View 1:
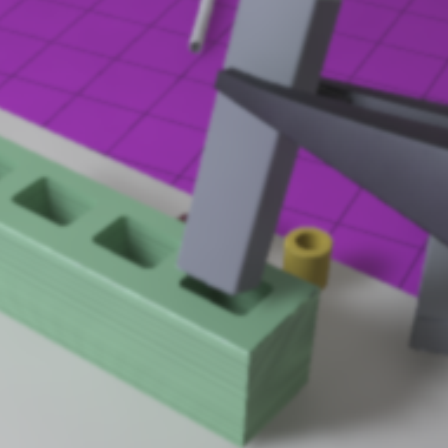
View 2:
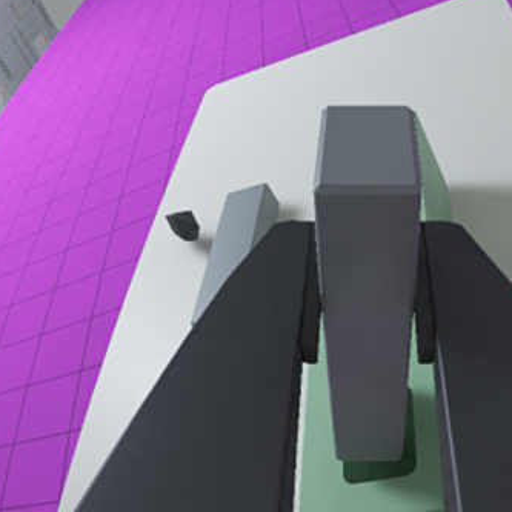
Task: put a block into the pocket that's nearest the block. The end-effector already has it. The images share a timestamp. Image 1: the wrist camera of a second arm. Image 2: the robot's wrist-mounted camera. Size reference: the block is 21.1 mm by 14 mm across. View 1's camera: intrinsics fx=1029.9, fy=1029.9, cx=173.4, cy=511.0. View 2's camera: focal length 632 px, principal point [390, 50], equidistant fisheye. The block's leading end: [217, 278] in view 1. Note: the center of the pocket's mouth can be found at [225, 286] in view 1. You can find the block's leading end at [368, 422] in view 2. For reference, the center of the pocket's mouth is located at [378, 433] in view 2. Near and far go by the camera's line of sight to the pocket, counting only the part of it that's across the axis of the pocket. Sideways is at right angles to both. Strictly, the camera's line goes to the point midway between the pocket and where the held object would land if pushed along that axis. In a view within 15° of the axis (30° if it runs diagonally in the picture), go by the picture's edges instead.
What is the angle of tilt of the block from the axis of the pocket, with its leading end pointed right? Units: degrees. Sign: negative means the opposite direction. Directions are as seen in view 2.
-18

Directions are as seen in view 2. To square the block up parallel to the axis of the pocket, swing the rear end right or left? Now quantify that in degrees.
Left, 18°

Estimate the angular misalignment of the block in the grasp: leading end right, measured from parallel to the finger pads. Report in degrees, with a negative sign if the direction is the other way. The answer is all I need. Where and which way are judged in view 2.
0

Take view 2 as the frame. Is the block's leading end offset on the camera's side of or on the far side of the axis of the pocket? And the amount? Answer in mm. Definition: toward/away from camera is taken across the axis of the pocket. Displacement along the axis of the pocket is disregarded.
Far side, 2.6 mm

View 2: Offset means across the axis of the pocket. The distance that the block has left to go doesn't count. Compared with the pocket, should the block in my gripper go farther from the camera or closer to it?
It should go closer to the camera.

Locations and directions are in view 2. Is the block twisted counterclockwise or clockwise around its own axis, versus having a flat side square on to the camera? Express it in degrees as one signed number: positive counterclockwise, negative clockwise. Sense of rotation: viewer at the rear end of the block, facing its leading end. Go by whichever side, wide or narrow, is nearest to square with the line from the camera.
0
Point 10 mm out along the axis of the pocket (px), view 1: [227, 257]
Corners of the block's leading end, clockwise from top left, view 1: [177, 269], [201, 261], [256, 288], [233, 296]
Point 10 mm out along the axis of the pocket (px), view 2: [360, 413]
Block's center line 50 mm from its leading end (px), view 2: [367, 272]
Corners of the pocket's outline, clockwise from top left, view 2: [344, 397], [411, 383], [417, 473], [342, 485]
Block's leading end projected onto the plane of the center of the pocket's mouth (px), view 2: [372, 426]
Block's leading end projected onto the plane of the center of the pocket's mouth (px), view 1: [216, 285]
